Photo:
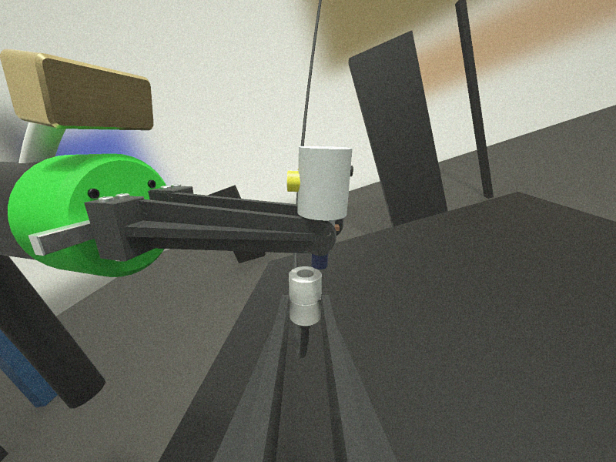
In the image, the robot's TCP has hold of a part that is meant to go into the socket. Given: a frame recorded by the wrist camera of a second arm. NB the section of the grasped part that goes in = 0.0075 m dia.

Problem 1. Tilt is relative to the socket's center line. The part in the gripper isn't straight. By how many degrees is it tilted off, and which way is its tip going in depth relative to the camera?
2°, tip away from the camera
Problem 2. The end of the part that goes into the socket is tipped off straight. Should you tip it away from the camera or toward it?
toward
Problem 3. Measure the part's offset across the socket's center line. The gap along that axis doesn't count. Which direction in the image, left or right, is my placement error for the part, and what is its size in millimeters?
Right, 6.5 mm
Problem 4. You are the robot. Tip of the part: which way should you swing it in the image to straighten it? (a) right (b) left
a
